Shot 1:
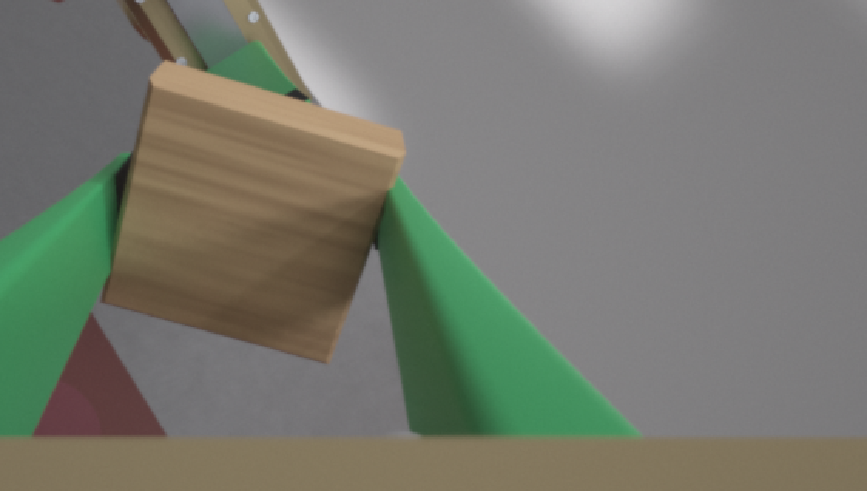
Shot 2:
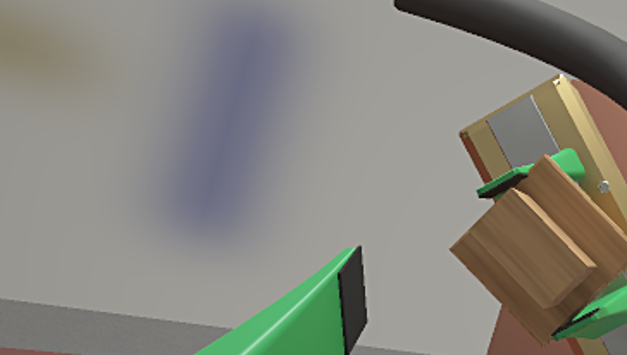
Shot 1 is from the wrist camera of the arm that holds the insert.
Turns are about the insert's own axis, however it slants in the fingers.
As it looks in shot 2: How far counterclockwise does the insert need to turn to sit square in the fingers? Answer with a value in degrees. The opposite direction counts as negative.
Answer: -16.5
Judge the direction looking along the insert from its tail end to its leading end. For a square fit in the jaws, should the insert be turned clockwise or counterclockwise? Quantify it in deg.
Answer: Counterclockwise, 16.5°
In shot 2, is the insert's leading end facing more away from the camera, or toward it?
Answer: Toward
